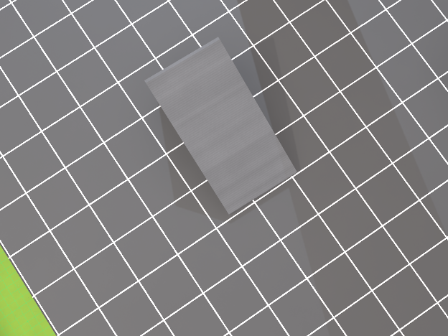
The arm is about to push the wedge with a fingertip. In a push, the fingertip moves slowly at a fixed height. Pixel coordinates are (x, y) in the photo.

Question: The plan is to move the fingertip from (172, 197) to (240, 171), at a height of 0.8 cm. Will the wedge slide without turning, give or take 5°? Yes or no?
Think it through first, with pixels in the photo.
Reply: In the photo, it goes mostly right.
The center of mass is at (214, 114).
The push's line passes below the center of mass.
Pushing right, below the center of mass, turns it counterclockwise.
Answer: No
